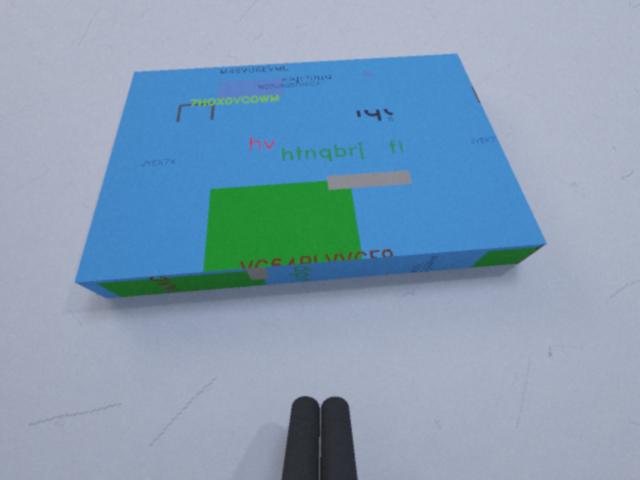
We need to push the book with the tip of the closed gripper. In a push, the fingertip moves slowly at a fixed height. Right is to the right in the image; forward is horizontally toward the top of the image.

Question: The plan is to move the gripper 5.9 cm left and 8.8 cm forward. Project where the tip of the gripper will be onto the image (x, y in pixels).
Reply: [188, 189]

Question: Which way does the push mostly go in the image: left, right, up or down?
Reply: up

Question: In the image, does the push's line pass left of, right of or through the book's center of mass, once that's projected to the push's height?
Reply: Left of it

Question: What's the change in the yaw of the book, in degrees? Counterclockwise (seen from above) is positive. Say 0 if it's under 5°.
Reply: -25
